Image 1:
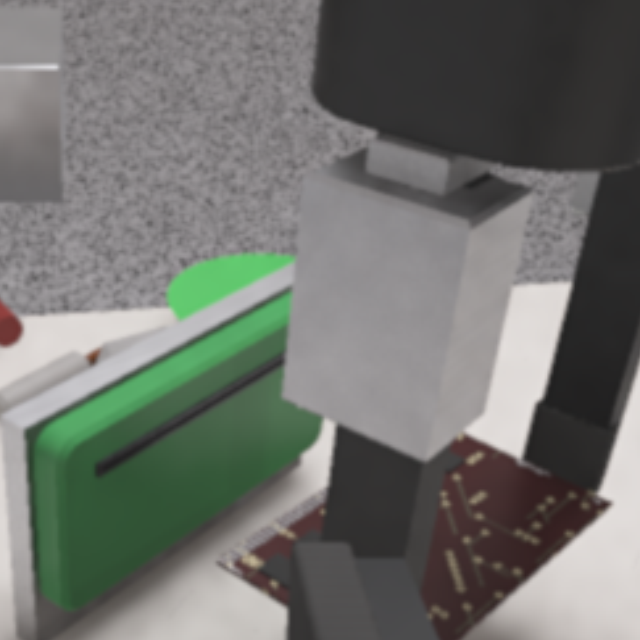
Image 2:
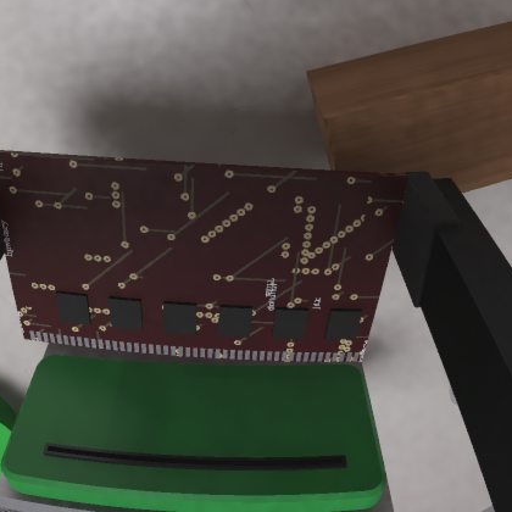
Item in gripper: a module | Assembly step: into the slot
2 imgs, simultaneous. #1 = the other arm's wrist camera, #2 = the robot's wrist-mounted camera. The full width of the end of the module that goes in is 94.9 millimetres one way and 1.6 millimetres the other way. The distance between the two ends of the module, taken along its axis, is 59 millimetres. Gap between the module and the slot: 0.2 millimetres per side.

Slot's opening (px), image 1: [216, 401]
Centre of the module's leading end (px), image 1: [332, 484]
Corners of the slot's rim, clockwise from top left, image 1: [107, 463], [309, 342], [308, 348], [107, 469]
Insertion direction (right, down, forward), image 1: [-0.74, -0.41, 0.54]
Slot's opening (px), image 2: [192, 461]
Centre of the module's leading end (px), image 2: [190, 355]
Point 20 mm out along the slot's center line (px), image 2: [188, 426]
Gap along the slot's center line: 43 mm
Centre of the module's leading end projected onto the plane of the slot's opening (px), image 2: [196, 442]
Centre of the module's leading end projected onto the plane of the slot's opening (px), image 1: [213, 424]

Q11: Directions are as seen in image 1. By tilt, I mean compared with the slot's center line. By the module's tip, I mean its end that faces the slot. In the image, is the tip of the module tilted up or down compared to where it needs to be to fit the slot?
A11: up

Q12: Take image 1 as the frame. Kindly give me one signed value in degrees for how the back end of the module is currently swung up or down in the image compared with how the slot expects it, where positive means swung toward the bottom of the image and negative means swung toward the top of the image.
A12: +2°

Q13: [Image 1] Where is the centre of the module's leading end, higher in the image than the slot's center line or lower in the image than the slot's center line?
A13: Lower

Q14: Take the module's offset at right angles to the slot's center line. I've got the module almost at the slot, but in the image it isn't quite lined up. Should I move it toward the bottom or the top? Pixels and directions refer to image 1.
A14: top

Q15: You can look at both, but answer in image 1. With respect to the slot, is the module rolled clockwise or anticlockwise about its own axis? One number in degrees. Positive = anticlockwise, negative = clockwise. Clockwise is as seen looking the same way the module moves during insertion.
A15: 0

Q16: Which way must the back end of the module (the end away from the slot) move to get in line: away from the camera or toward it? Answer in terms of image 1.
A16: Away from the camera

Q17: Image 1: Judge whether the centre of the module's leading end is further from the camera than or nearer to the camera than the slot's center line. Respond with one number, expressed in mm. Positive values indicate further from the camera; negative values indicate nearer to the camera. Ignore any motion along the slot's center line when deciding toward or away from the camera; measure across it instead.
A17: 4

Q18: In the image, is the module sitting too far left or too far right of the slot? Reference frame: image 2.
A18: Right

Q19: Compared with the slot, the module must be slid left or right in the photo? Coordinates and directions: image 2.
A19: Left
